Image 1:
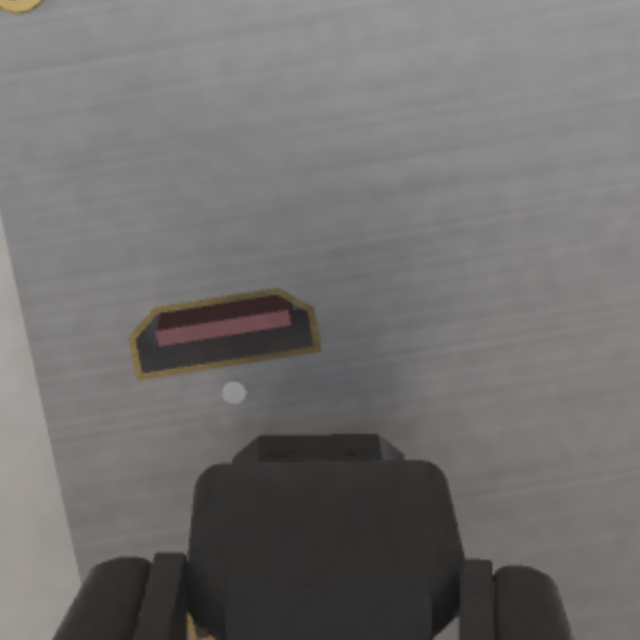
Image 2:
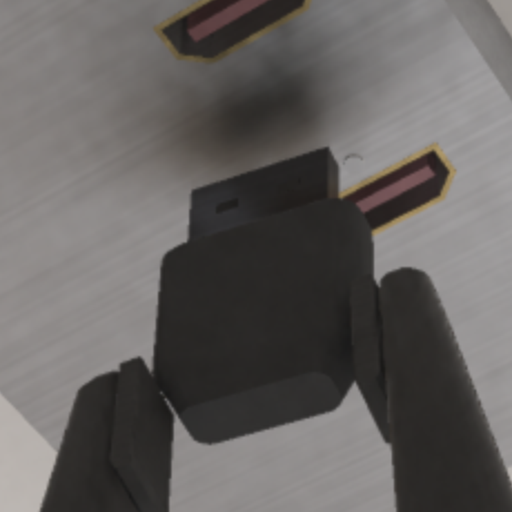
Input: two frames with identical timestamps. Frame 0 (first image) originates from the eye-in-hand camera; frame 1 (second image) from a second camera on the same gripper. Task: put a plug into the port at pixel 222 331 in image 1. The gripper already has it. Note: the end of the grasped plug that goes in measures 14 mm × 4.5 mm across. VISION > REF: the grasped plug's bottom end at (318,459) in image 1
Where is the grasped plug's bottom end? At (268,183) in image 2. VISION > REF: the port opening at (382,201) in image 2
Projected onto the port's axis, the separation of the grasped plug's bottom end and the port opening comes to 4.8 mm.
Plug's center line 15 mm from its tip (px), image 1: (323,533)
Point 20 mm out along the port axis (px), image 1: (203,435)
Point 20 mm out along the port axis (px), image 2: (388,328)
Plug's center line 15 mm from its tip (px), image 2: (264,291)
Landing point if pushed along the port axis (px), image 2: (269,155)
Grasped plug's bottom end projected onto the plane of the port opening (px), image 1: (319,434)
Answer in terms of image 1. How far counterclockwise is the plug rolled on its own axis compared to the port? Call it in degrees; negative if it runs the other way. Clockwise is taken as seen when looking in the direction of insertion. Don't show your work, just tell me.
-10
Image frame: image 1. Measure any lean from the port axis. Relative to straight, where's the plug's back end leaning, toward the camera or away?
It's leaning toward the camera.
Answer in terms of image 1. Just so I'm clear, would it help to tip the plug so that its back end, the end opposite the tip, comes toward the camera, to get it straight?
No
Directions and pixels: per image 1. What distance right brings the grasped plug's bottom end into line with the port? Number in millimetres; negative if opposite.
-9
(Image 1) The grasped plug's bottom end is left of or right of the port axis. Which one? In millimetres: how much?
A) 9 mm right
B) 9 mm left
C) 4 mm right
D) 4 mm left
A
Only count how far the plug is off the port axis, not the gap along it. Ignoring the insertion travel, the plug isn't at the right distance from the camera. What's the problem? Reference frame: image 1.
It's too far from the camera.
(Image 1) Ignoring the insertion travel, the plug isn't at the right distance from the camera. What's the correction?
Bring it closer to the camera.
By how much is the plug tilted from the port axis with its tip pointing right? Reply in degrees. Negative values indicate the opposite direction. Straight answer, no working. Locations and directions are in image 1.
-2
